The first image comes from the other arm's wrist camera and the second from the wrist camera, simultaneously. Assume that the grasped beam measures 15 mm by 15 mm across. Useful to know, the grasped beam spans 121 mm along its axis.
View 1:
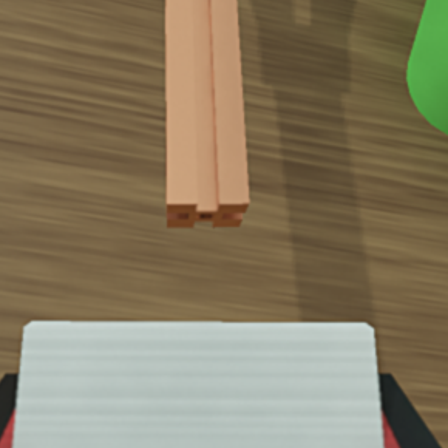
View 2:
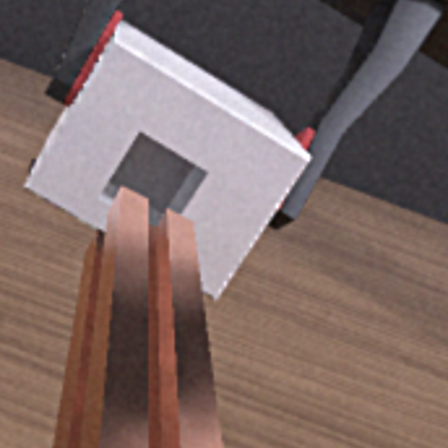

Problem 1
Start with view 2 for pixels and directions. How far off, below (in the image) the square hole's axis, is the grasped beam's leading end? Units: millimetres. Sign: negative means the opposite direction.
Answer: 5.0
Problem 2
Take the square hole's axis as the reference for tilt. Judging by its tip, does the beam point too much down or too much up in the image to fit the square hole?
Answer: up
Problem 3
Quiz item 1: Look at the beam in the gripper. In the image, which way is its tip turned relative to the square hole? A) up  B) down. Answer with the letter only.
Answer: A
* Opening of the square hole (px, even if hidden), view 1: (205, 329)
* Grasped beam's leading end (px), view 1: (205, 216)
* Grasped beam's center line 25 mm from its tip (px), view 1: (201, 102)
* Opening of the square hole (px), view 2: (153, 185)
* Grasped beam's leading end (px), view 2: (138, 237)
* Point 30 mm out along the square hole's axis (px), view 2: (155, 223)
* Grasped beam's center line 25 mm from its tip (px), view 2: (137, 291)
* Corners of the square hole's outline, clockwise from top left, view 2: (139, 130), (208, 172), (165, 238), (98, 198)
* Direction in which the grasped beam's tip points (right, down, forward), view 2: [0.02, -0.32, 0.95]
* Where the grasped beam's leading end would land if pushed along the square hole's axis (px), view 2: (138, 208)
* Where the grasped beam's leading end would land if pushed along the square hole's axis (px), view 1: (205, 331)
